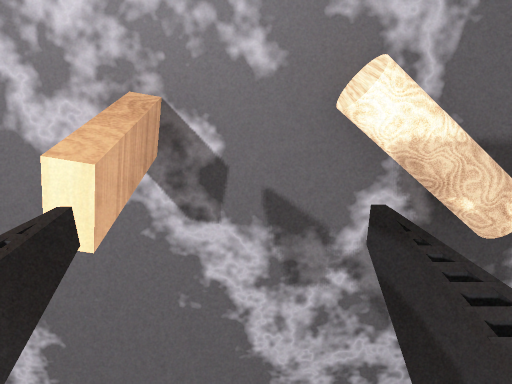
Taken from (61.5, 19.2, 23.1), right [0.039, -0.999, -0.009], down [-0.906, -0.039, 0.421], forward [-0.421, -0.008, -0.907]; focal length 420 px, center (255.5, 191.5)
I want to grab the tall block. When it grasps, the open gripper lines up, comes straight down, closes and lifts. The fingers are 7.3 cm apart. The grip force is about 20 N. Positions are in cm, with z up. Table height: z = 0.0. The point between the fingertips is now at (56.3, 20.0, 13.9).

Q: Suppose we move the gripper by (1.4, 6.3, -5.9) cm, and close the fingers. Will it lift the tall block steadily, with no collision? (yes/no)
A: no

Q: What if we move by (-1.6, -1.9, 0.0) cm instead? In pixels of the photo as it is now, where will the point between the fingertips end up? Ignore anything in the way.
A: (294, 279)

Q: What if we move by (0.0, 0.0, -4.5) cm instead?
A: (232, 161)
